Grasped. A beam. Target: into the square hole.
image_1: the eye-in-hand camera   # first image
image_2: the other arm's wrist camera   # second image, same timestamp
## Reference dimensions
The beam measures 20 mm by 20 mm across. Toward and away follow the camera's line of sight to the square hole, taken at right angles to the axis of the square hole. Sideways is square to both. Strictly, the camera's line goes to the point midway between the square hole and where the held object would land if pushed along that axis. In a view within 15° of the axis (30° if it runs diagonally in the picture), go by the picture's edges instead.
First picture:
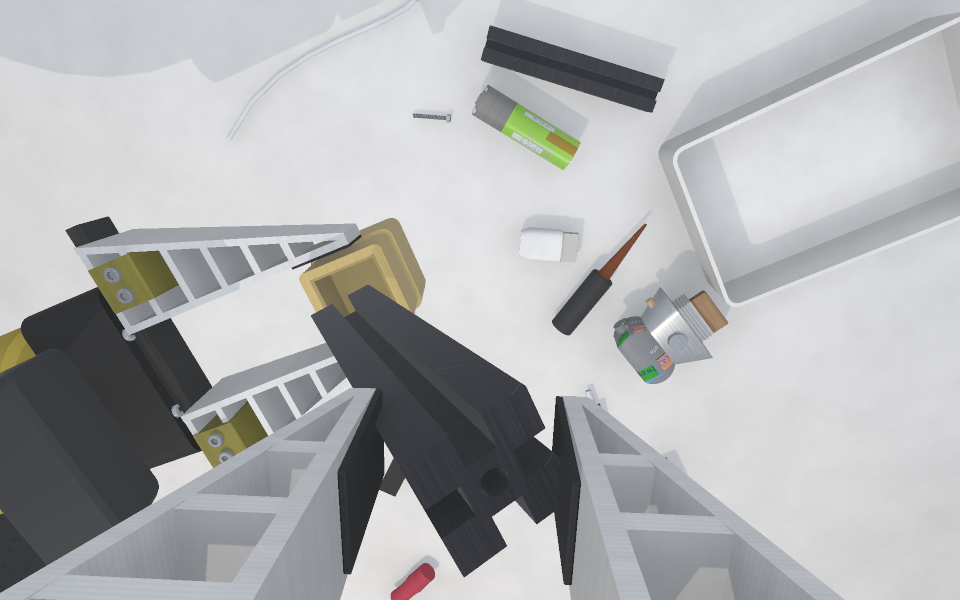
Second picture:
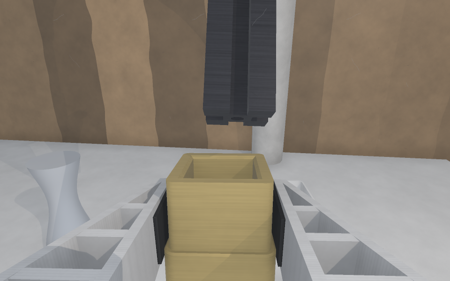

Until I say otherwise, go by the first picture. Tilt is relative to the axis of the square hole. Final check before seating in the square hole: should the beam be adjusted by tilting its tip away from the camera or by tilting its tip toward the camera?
It should be adjusted by tilting its tip 17° toward the camera.
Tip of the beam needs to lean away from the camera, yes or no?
No
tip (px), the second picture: x=237, y=118
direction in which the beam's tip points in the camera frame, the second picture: [-0.03, 0.99, -0.15]
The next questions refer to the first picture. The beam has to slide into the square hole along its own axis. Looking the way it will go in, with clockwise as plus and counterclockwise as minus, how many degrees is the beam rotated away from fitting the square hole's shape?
-2°
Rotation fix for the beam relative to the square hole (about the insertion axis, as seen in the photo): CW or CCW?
CW
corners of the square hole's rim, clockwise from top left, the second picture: x=193, y=155, x=252, y=156, x=258, y=177, x=181, y=176
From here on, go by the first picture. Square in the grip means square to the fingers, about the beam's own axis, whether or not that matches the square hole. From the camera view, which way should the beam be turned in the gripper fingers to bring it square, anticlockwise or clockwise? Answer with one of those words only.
clockwise
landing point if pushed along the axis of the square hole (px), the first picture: x=362, y=311
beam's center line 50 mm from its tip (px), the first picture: x=392, y=368
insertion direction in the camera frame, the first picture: [-0.03, -0.29, 0.96]
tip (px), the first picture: x=354, y=326
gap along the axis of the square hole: 15 mm
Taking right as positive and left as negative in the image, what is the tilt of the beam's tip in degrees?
-14°
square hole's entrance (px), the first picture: x=356, y=298
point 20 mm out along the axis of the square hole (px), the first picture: x=345, y=317
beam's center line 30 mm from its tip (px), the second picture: x=239, y=29
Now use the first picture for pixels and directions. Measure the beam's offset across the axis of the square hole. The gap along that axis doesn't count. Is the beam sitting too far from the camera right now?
Yes
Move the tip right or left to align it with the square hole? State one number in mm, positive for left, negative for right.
4
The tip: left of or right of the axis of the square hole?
right
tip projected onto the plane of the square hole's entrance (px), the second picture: x=236, y=165
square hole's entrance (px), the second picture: x=221, y=165
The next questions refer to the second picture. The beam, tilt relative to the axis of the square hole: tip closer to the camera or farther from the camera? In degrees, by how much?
closer, 21°
